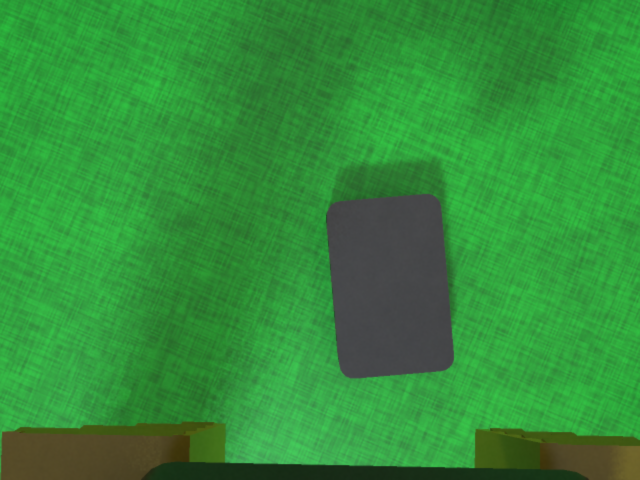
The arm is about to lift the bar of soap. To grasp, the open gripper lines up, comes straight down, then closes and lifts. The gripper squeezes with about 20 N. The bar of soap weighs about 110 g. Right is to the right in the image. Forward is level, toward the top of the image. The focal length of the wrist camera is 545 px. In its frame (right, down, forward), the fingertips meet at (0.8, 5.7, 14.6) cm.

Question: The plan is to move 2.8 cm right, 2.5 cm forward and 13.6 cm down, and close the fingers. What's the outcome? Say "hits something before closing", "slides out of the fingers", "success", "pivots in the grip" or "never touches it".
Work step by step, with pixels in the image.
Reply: Open fingertips: (323, 303) and (452, 306)
Their height above the table: 1.7 cm
Way in: clear.
The fingers overlap it by 1.0 cm from their tips.
Width at the pads: 5.9 cm
Once gripped, the pads press on it about 5° from head-on.
Weight: about 110 g
Center of mass: (387, 284), 1.0 cm horizontally from the middle of where it's gripped
The pads can hold that.
Answer: success

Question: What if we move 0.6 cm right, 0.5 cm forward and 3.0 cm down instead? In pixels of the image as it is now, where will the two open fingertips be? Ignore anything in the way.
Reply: (259, 398) and (466, 402)

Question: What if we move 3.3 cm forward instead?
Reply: (225, 324) and (474, 330)

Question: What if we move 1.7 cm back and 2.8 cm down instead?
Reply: (239, 469) and (449, 473)
